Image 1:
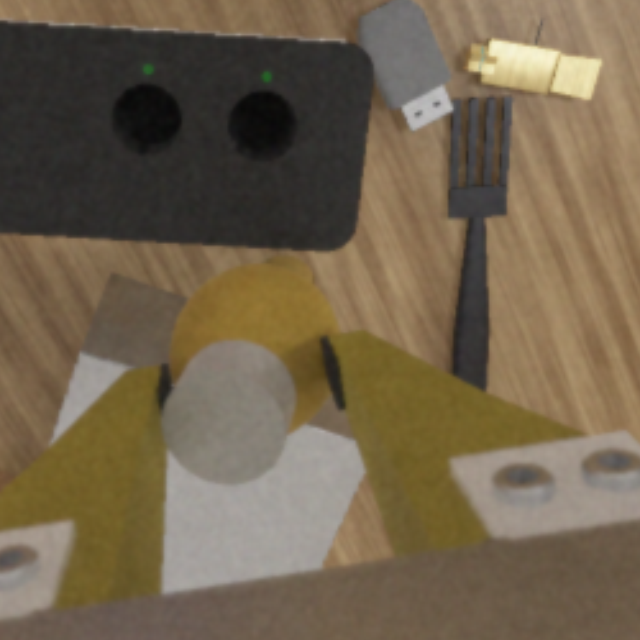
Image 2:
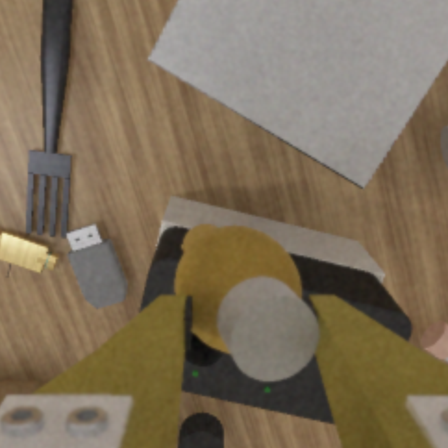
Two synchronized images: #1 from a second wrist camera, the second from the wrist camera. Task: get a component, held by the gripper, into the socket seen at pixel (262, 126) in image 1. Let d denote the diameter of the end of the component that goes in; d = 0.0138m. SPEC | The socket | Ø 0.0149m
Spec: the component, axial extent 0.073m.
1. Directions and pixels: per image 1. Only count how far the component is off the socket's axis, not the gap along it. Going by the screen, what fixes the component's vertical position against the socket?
Bring it higher
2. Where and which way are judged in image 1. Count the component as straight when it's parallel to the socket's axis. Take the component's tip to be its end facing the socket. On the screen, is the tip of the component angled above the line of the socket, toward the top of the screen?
Yes
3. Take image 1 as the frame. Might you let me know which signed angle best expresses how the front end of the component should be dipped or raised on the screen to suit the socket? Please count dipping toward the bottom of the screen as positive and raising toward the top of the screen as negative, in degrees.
+2°
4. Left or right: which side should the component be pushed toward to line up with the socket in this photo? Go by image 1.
left
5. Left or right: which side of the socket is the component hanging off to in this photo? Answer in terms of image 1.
right
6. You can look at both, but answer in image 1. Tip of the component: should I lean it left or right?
Left.
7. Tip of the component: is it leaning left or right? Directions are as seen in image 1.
Right.
